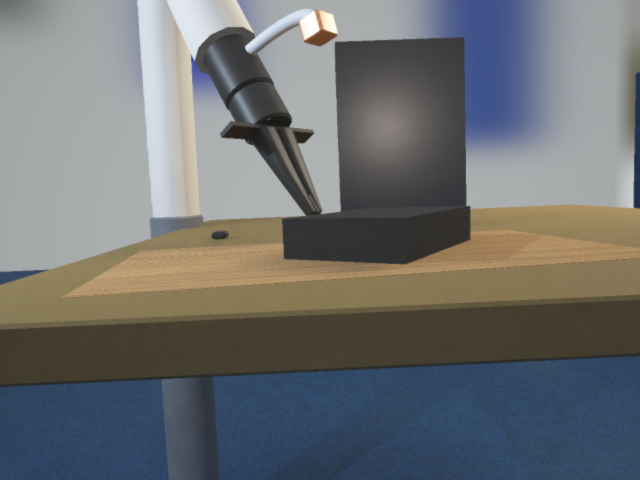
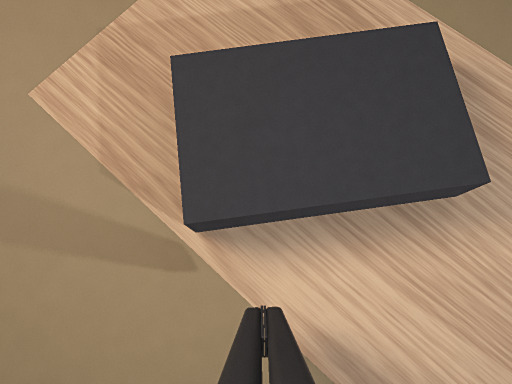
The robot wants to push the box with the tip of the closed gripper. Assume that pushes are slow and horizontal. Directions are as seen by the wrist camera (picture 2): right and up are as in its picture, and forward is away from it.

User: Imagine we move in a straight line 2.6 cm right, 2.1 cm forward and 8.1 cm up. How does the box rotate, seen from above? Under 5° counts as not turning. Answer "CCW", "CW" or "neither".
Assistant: neither

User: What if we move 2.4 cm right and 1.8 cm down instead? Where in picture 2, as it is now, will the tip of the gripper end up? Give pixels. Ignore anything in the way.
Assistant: (309, 349)

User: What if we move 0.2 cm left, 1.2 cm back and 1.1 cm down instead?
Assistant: (259, 347)

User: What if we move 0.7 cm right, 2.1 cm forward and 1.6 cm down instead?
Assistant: (275, 329)

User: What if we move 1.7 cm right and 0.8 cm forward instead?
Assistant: (294, 308)
